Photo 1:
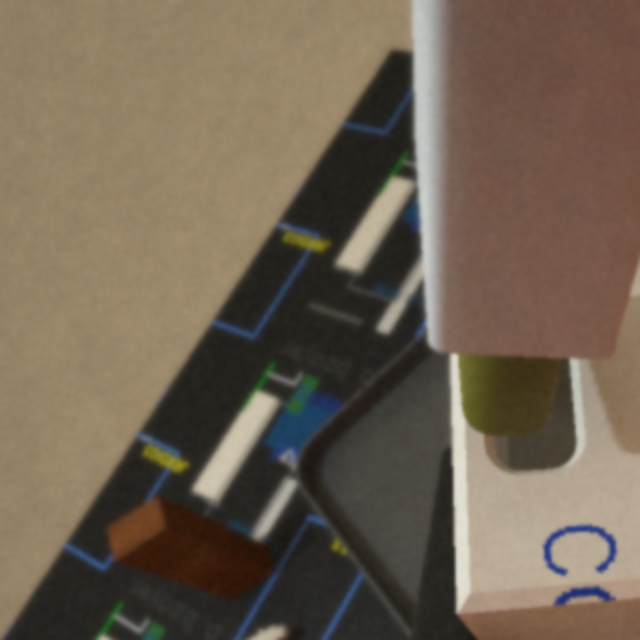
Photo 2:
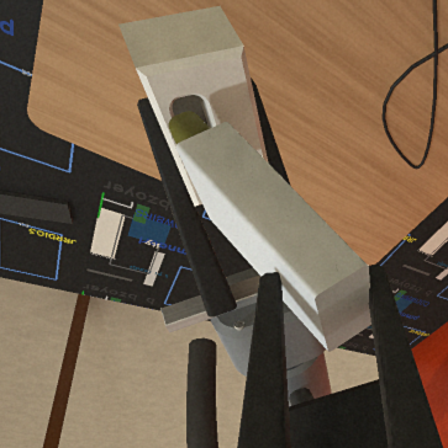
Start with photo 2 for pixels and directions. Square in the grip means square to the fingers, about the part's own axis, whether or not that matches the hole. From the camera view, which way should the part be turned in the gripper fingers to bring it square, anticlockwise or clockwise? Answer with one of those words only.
clockwise
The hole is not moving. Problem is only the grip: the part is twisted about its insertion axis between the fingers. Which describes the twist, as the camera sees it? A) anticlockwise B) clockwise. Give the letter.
A
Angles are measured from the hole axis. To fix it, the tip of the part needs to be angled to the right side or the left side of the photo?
It needs to be angled to the right side.
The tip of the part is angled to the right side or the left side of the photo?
It is angled to the left side.
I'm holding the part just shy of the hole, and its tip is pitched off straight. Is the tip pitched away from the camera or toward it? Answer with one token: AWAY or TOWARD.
AWAY
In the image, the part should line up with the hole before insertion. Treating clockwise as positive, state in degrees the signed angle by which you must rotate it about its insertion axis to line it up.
+3°
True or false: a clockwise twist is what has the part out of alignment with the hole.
False
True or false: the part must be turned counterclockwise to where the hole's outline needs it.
False
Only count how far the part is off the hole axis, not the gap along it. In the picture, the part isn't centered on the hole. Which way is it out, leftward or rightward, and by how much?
Leftward, 3 mm
